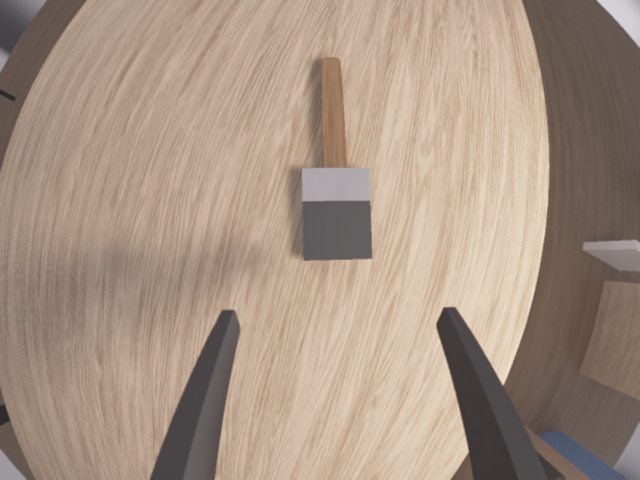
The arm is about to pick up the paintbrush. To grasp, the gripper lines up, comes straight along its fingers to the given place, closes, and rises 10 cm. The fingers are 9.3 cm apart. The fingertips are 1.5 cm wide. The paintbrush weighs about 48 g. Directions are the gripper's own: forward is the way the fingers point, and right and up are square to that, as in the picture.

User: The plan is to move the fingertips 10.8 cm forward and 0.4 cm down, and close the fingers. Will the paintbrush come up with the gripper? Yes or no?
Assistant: Yes

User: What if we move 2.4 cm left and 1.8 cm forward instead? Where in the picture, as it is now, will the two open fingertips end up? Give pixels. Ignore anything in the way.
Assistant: [201, 289] and [383, 292]

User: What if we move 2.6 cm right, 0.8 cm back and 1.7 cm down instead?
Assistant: [296, 356] and [476, 343]
